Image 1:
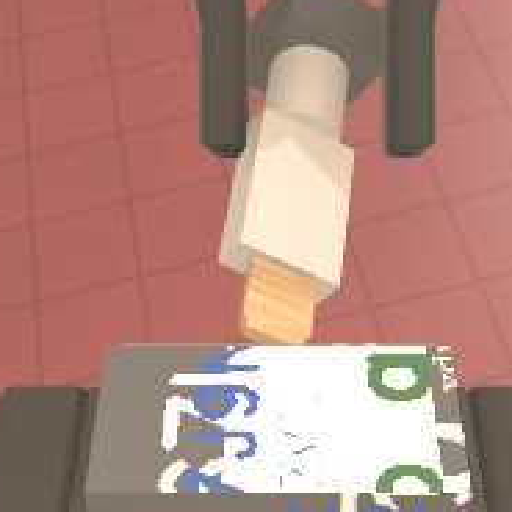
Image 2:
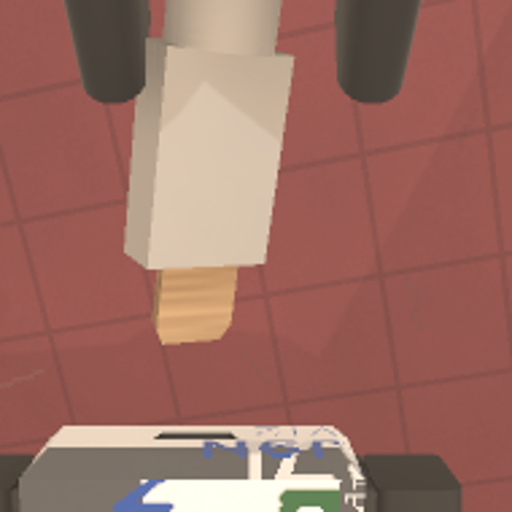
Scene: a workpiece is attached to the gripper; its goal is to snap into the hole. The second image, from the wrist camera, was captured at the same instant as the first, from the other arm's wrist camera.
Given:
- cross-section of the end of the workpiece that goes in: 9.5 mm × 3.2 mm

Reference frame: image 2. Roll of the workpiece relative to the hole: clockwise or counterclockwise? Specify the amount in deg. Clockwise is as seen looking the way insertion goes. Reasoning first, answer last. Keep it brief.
Across its leading end, its midline runs from (158, 340) to (213, 335)
Matched to the hole, that would run from (155, 333) to (217, 341)
So it's rolled about 31° counterclockwise
Final answer: 31° counterclockwise

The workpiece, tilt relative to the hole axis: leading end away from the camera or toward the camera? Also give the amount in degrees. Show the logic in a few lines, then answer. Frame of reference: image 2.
If it were straight, the workpiece would be seen about 82° from end-on
It's seen about 69° from end-on
Its tail end leans 82 - 69 = 13° toward the camera, so its leading end points away from the camera
Final answer: 13° away

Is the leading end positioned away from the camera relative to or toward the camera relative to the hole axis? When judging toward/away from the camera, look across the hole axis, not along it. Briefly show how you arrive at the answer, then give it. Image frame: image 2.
Image 2: leading end at (186, 337), hole at (195, 435)
Image 1: leading end at (268, 341), hole at (278, 395)
Let g be the gap along the axis, d the offset away from image 2's camera, and s the offset to the right in image 2
s ≈ -1.0 mm
In image 2 it looks 11.3 mm out along the axis: 0.97 g + 0.24 d = 11.3
In image 1 it looks 6.3 mm out along the axis: 0.77 g - 0.64 d - 0.03 s = 6.3
Solving: g = 10.8 mm, d = 3.3 mm
Final answer: Away

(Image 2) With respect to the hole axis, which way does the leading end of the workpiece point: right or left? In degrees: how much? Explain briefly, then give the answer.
Leading end at (186, 337)
30 mm back along its center line: (217, 62)
If it were straight, that would be at (182, 60)
The difference has a component of 34.1 px right
At about 9.55 px/mm, that's 34.1 / 9.55 = 3.6 mm
Its tail end leans asin(3.6 / 30) = 7° that way, so its leading end points left
Final answer: 7° left
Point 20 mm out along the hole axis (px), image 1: (278, 268)
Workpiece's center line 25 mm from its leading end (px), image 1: (293, 176)
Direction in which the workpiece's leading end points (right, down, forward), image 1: [-0.13, 0.69, -0.71]
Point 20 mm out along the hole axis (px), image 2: (193, 259)
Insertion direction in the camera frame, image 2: [0.00, 0.96, 0.26]
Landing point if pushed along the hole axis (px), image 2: (187, 429)
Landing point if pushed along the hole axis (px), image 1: (268, 414)
